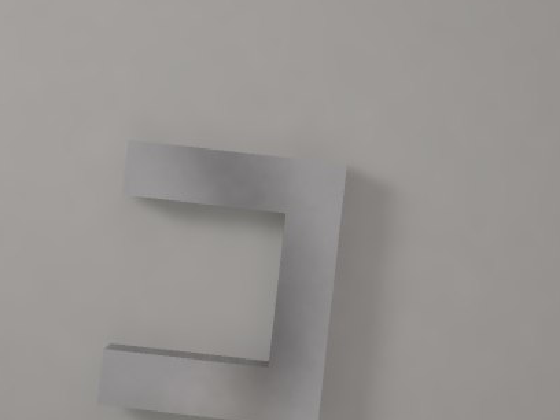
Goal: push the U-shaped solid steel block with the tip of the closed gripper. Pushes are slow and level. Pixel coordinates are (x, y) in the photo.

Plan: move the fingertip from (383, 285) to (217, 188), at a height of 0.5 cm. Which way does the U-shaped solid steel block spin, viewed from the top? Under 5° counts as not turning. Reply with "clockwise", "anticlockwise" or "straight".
anticlockwise
